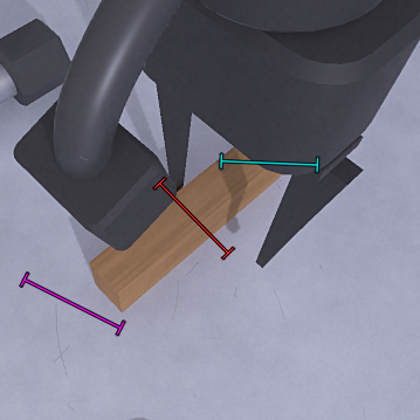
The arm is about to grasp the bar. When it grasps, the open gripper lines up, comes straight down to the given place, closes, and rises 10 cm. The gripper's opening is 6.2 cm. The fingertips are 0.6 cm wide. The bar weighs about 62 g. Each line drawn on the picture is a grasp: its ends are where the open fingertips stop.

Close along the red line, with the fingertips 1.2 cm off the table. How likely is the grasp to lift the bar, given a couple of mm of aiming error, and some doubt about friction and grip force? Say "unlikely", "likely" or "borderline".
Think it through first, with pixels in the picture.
Open fingertips: (159, 183) and (228, 253)
Way in: clear.
The fingers overlap it by 2.0 cm from their tips.
Width at the pads: 2.3 cm
Once gripped, the pads press on it head-on.
Weight: about 62 g
Center of mass: (195, 214), 0.1 cm horizontally from the middle of where it's gripped
The pads can hold that.
Answer: likely
